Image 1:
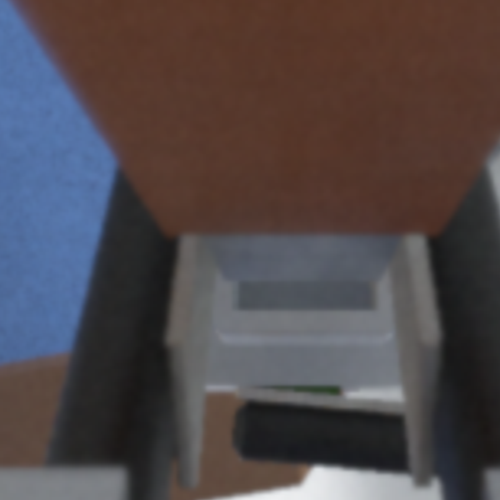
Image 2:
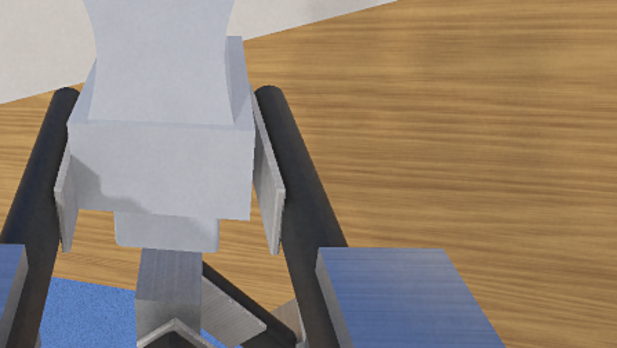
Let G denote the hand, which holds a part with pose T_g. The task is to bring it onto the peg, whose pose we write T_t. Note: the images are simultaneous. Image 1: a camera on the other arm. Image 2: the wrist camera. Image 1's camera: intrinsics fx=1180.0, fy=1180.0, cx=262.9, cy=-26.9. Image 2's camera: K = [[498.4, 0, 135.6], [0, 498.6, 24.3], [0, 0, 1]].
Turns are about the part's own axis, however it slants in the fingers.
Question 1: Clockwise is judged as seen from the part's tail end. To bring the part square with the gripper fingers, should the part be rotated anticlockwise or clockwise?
anticlockwise

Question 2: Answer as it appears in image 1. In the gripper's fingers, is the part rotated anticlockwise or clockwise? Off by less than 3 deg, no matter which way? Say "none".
anticlockwise

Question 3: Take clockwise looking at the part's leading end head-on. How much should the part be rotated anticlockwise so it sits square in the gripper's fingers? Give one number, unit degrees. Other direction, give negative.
-5

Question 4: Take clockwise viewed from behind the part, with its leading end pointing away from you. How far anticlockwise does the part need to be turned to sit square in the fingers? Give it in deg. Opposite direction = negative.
5
